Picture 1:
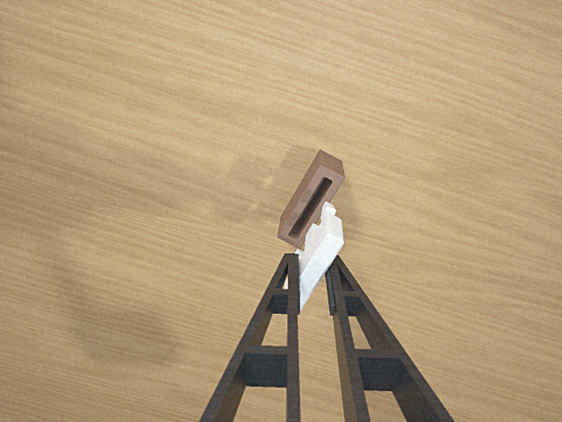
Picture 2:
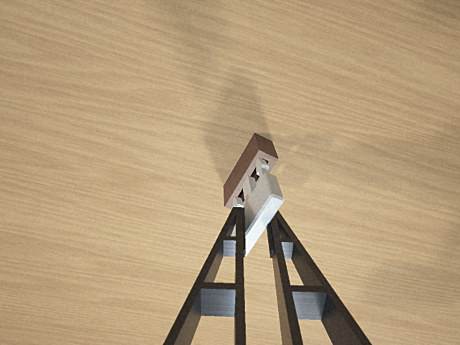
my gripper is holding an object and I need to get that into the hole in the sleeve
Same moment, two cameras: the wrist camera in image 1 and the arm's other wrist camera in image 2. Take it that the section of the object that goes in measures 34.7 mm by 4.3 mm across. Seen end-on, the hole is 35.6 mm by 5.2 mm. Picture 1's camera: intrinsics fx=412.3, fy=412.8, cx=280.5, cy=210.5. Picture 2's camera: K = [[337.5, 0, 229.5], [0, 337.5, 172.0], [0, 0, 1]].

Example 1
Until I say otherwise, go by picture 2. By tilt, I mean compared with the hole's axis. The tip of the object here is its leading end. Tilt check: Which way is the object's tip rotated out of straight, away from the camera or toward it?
The tip is rotated 2° toward the camera.

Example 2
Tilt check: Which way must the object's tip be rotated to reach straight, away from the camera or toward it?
The tip must be rotated 2° away from the camera.

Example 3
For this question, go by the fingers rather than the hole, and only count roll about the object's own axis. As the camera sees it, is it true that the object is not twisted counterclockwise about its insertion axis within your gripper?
Yes

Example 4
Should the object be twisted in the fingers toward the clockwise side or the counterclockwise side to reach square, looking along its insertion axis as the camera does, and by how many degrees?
the counterclockwise side, 25 degrees

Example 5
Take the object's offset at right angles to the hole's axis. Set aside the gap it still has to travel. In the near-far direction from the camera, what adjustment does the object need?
Move it farther from the camera.

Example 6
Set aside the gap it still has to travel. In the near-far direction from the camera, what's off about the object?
It's too near the camera.

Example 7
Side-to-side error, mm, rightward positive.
-0.9 mm
